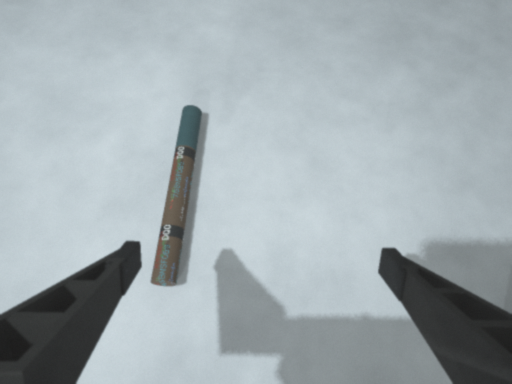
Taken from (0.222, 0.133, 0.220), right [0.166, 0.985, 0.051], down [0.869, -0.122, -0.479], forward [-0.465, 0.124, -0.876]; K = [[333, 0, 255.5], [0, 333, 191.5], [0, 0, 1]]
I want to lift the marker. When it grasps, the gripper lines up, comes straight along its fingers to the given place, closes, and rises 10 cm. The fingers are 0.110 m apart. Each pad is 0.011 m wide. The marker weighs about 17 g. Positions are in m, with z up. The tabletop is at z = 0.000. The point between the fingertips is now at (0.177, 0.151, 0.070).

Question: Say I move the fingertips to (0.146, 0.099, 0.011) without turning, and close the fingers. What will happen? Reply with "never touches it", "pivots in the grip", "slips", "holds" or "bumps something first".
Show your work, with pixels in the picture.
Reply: Open fingertips: (80, 249) and (253, 253)
Their height above the table: 0.011 m
Way in: clear.
The fingers overlap it by 0.013 m from their tips.
Width at the pads: 0.015 m
Once gripped, the pads press on it head-on.
Weight: about 17 g
Center of mass: (179, 185)
The pads can hold that.
Answer: holds

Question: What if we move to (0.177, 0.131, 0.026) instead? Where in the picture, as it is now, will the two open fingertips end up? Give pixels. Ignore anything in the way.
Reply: (124, 284) and (317, 288)

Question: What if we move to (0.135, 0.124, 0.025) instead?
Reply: (114, 219) and (290, 225)

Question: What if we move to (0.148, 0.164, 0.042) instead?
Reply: (177, 218) and (365, 224)

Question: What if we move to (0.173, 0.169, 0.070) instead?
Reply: (182, 240) and (412, 246)
